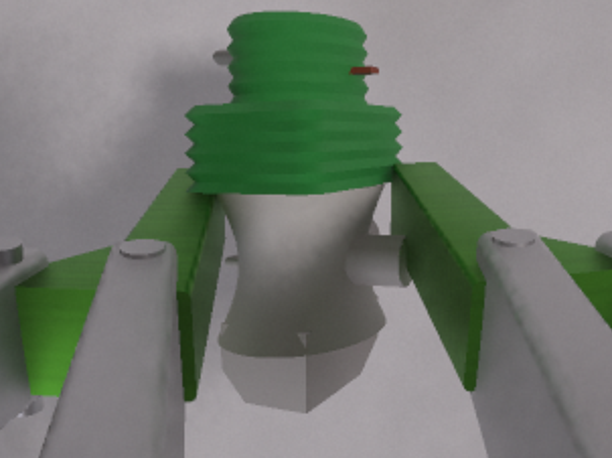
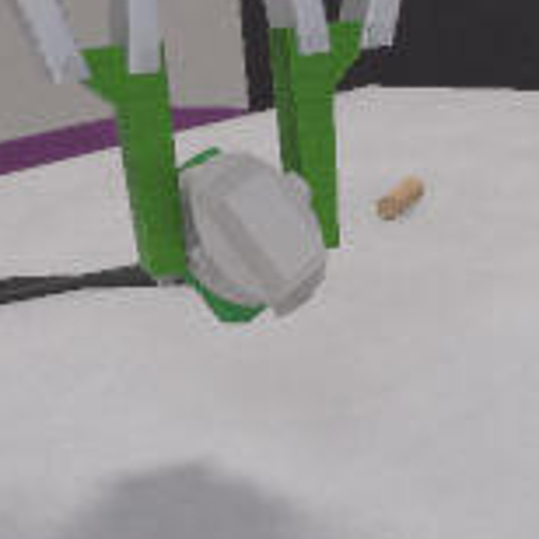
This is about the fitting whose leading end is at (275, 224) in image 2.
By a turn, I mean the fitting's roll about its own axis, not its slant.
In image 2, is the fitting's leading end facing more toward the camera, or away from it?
toward
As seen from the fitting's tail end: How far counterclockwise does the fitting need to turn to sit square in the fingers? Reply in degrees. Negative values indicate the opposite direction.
29
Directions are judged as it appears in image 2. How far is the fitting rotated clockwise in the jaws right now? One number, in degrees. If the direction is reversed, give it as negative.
-29
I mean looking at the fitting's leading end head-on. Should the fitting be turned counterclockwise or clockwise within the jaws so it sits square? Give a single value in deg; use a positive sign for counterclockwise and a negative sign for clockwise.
-29
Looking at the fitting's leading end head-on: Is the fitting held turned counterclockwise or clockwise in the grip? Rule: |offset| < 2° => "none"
counterclockwise
